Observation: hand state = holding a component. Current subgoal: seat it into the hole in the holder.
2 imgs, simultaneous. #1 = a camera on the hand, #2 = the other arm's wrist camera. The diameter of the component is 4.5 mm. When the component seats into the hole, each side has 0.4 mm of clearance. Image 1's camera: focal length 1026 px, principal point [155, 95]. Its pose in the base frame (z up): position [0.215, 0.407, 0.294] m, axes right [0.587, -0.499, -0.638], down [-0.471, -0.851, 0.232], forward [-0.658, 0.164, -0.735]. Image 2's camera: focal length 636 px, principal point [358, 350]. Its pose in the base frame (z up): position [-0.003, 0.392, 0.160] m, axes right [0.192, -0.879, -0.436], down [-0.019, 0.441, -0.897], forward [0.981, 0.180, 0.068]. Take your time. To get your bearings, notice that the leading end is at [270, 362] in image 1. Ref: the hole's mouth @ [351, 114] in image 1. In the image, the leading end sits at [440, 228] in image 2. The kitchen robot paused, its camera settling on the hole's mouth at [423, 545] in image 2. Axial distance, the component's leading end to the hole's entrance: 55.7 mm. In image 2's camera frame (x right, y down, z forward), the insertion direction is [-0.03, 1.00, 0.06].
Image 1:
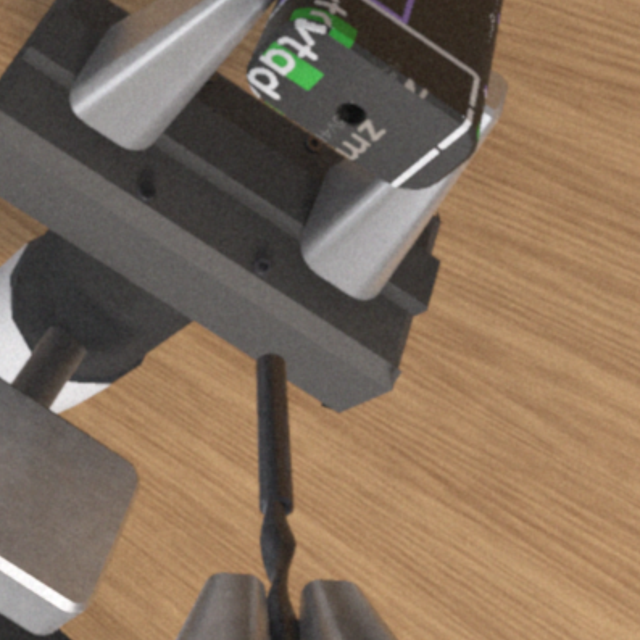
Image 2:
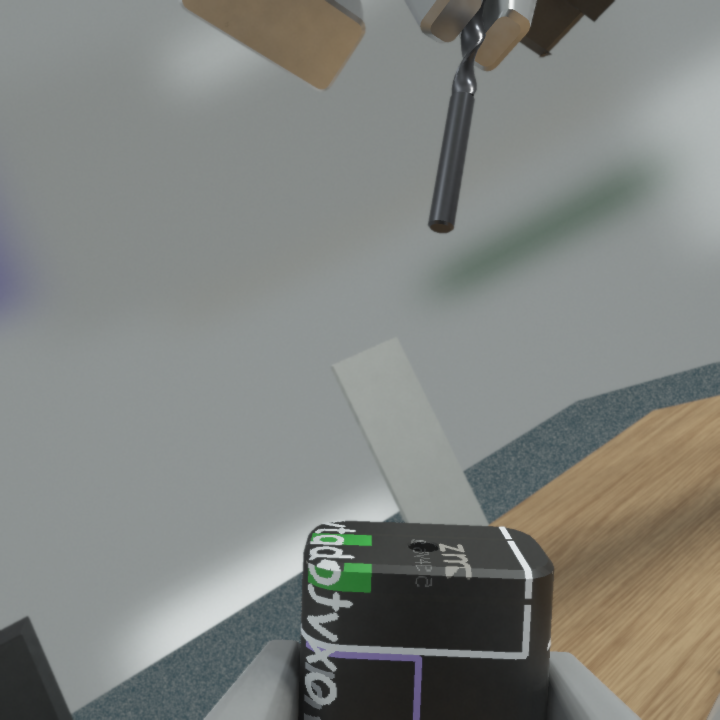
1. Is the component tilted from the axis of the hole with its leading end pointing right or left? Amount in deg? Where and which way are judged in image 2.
7 degrees left

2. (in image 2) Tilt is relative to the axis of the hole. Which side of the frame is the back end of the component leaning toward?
Right

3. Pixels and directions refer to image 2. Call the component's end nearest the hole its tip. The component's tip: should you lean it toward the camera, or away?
away

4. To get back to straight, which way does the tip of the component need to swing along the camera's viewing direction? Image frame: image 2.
Away from the camera

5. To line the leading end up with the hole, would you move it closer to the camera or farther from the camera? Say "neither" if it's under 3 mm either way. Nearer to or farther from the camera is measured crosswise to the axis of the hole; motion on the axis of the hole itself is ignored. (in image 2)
neither

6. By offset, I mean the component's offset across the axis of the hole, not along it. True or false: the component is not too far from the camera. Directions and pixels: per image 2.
True
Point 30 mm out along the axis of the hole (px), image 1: [314, 230]
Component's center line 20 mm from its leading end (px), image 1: [275, 472]
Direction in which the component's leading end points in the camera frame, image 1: [0.07, -0.51, 0.86]
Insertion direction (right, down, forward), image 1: [0.34, -0.63, 0.70]
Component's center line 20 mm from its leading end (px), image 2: [457, 126]
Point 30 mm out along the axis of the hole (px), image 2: [430, 377]
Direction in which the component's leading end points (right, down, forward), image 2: [-0.18, 0.95, -0.24]
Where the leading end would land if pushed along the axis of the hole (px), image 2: [427, 550]
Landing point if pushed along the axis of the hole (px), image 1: [347, 122]
